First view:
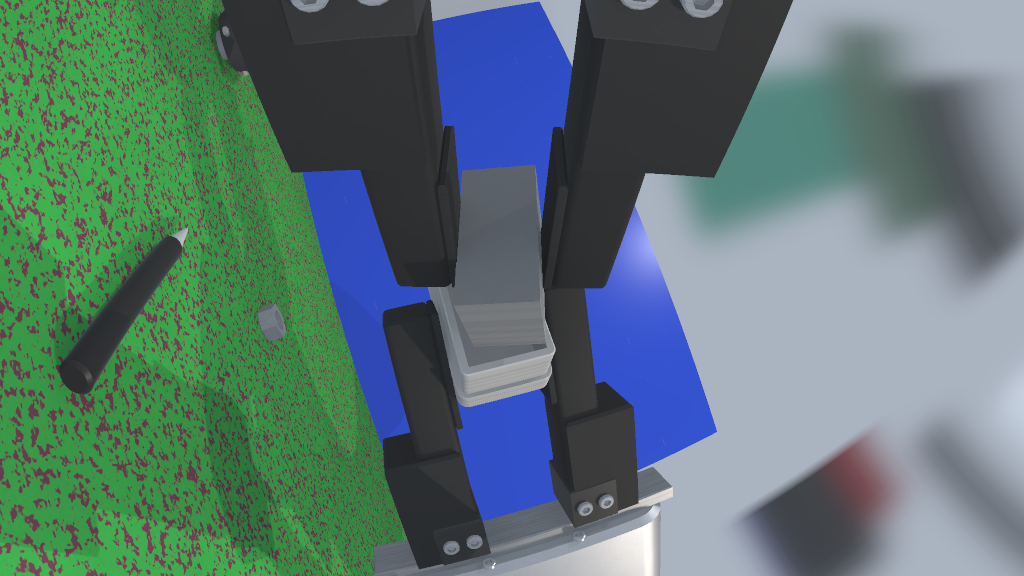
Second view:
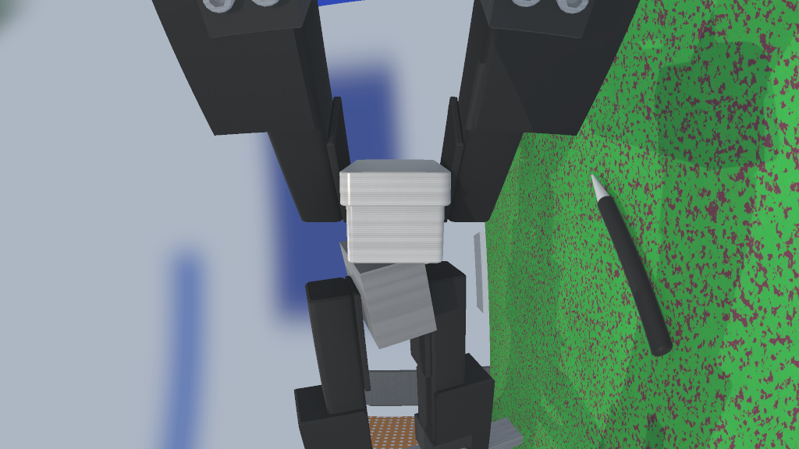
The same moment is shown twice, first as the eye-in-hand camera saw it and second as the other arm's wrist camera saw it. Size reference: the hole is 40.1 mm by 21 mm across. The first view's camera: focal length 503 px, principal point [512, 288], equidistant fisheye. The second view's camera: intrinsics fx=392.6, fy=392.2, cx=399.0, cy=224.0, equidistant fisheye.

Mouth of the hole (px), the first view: [487, 290]
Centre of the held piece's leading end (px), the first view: [509, 280]
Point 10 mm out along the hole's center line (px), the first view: [489, 271]
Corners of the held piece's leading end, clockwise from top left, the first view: [478, 225], [541, 221], [545, 343], [474, 346]
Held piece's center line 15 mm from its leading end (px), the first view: [502, 251]
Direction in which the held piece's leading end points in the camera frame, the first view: [0.11, 0.46, 0.88]
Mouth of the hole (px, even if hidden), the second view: [395, 240]
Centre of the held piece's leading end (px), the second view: [375, 248]
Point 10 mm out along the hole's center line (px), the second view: [395, 270]
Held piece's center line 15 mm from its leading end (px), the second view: [385, 290]
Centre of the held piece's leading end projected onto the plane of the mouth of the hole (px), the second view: [375, 240]
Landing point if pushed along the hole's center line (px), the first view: [508, 284]
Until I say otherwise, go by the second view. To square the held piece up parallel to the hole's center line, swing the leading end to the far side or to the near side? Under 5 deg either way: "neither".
neither
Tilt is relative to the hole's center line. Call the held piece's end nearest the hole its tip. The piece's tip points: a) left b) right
a
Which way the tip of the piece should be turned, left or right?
It should be turned to the right.
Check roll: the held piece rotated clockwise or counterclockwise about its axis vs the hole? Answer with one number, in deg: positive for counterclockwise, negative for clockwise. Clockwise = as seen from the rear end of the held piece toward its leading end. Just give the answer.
-16.6
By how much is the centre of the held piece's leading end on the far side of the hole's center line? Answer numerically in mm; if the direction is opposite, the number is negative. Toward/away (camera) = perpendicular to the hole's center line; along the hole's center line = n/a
0.6
